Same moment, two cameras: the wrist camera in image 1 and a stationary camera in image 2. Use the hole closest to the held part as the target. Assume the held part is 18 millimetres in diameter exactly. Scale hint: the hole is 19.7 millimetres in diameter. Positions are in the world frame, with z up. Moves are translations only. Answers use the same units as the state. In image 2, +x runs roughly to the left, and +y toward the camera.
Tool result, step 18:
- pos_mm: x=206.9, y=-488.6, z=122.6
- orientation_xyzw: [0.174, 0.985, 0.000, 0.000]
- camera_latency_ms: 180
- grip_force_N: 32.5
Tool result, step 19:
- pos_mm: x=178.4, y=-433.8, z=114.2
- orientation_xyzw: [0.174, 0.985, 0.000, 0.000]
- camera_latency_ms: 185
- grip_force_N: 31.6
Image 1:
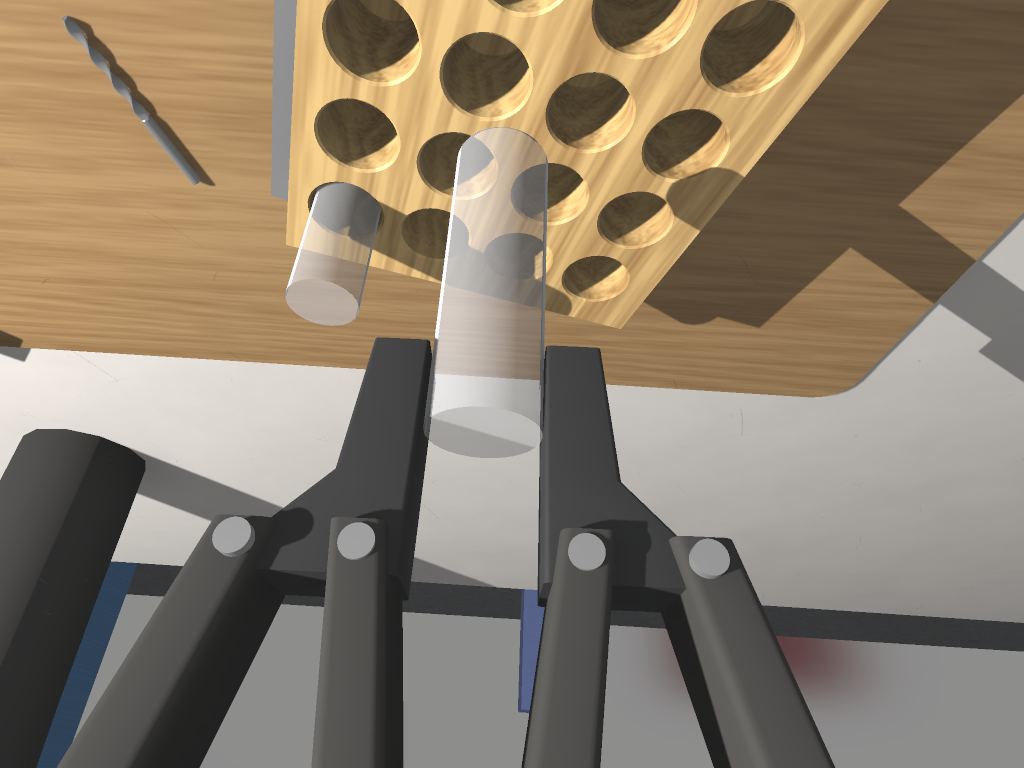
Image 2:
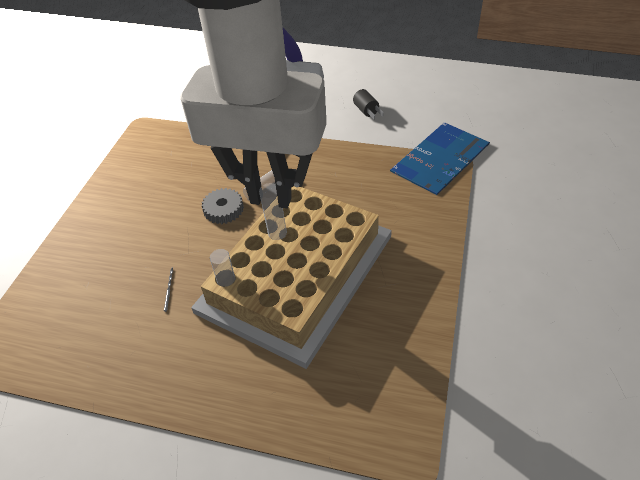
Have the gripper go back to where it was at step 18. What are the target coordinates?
x=206.9, y=-488.6, z=122.6

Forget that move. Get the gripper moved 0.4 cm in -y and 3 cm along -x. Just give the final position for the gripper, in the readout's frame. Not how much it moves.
x=148.4, y=-437.8, z=114.2
